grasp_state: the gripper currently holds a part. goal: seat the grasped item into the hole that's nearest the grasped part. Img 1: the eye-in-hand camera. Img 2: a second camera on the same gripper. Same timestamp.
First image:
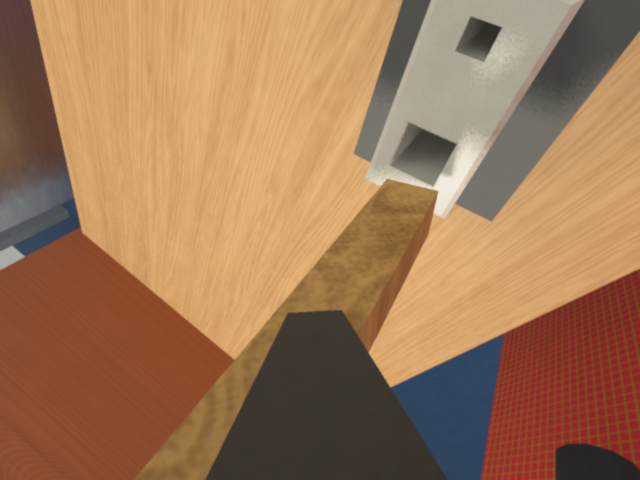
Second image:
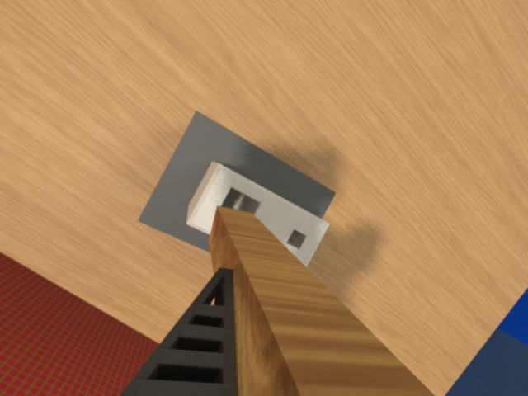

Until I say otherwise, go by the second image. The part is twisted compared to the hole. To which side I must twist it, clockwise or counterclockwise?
Clockwise
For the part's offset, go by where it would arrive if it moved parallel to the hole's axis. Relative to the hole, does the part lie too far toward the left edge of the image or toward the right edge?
It lies too far toward the left edge.
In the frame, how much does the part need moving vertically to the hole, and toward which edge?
2 mm, toward the top edge
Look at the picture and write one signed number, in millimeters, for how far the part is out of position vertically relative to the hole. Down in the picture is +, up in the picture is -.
+2 mm
